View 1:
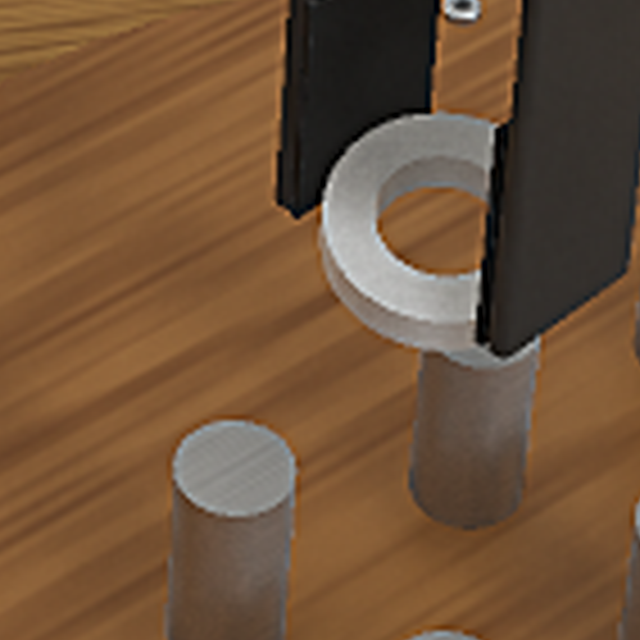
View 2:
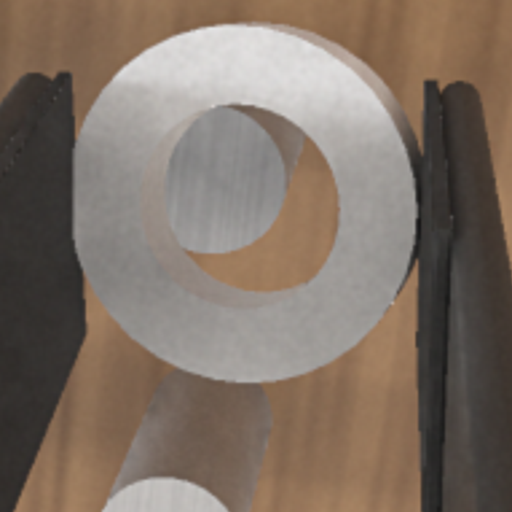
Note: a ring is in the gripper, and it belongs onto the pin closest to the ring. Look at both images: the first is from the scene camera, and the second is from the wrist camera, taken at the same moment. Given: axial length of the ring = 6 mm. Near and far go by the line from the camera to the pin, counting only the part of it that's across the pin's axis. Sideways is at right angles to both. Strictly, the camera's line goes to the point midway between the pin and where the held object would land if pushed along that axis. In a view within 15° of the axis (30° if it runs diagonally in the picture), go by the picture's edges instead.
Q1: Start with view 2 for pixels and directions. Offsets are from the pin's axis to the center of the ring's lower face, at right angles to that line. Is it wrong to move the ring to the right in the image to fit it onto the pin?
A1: Yes
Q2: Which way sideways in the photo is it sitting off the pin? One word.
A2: right
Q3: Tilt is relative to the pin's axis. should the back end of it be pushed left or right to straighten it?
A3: right
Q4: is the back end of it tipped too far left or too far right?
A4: left
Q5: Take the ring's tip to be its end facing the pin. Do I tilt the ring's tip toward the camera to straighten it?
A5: Yes.
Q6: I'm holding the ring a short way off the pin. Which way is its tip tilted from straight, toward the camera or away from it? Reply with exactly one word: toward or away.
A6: away
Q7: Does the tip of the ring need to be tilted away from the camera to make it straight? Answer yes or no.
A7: no
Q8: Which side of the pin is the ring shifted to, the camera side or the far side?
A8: The camera side, 4.2 mm.
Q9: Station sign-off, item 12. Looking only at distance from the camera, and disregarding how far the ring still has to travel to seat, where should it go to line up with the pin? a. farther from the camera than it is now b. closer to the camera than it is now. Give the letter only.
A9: a
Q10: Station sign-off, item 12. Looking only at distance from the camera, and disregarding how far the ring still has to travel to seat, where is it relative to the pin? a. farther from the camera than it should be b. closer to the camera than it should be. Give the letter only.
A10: b
